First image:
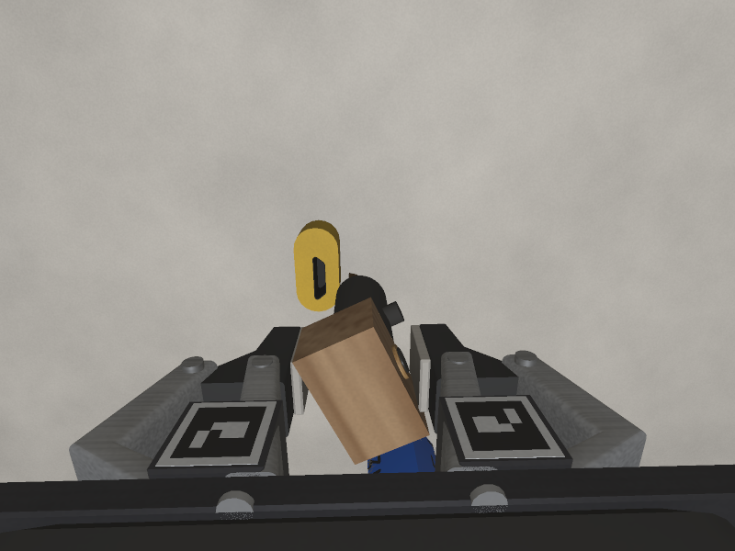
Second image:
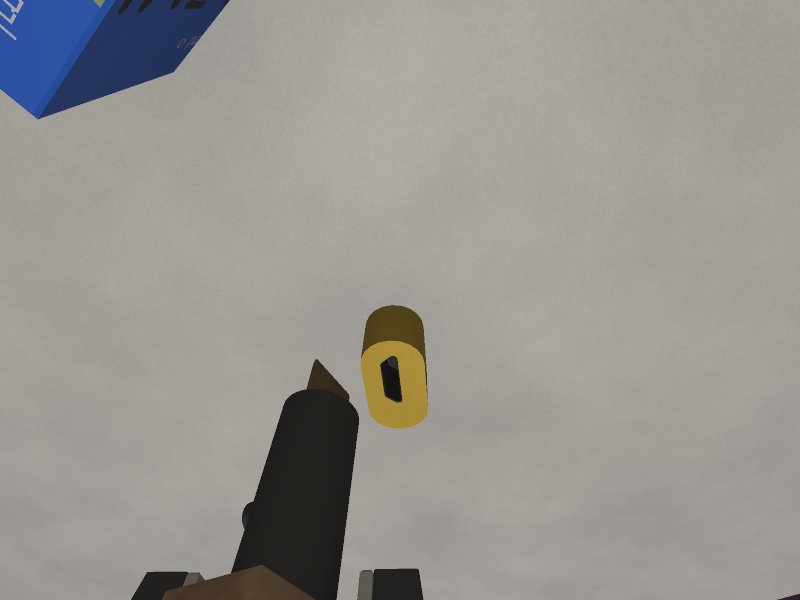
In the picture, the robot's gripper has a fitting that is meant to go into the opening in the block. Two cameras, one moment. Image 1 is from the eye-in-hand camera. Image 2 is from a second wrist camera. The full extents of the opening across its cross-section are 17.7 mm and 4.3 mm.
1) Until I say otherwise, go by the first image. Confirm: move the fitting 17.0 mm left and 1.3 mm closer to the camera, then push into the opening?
No. Roll the fitting 25° clockwise, as seen from its rear end. Then make that move, and slide it straight in.

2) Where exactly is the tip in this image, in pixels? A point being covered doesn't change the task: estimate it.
(360, 288)

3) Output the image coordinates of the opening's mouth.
(319, 278)

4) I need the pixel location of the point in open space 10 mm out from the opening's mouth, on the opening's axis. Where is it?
(317, 287)

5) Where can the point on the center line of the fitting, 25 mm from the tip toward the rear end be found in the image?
(361, 313)

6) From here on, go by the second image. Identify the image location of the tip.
(329, 378)

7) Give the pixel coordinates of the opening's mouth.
(391, 380)

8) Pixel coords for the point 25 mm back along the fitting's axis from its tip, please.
(312, 457)

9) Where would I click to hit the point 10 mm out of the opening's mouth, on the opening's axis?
(389, 408)

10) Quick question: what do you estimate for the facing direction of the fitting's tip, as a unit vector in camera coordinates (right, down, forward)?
[0.03, -0.57, 0.82]

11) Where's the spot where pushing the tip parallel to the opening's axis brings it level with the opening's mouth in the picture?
(330, 373)

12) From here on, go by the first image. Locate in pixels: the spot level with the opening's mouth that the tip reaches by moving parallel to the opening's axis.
(360, 286)
